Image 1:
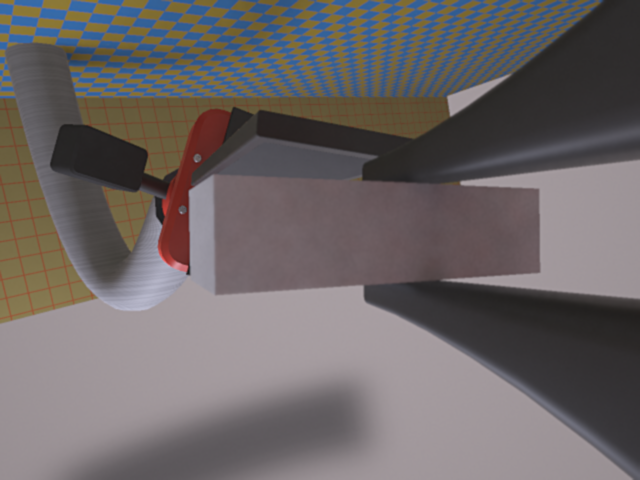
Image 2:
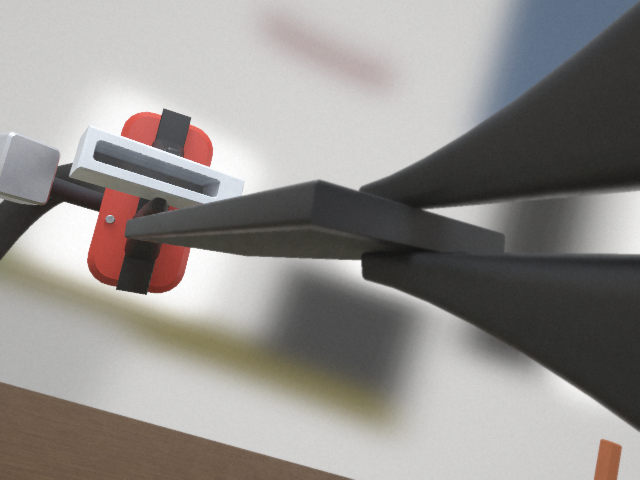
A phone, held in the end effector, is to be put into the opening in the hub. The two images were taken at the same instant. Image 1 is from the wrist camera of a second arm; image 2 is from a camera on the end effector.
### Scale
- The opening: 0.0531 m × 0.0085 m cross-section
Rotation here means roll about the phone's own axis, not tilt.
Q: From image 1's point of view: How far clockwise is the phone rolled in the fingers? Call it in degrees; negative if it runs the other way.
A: -11
